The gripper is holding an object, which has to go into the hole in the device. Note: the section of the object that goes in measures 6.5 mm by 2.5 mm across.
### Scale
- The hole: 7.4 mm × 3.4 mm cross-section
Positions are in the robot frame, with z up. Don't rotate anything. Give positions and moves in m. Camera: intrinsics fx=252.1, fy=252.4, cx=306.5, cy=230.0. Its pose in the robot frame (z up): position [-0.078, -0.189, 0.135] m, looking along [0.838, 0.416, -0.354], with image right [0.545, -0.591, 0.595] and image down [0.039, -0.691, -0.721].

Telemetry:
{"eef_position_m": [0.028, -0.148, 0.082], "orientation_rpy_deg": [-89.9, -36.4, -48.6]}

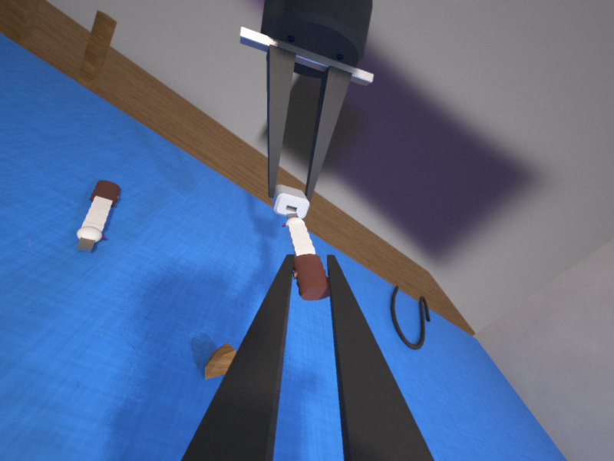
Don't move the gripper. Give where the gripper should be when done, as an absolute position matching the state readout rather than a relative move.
[0.028, -0.148, 0.082]
